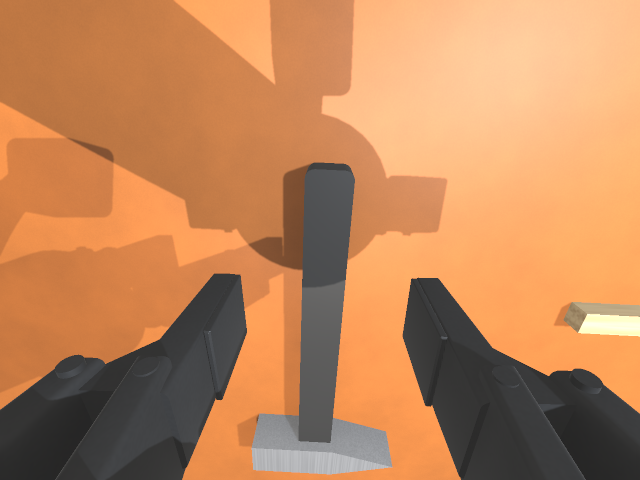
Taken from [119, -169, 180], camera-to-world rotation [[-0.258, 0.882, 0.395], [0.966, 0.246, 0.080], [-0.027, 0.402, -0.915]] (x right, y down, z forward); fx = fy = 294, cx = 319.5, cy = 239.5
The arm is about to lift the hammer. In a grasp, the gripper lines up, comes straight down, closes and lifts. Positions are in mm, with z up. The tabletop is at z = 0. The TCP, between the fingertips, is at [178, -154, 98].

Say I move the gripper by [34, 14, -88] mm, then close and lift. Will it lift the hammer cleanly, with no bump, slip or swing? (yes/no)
no
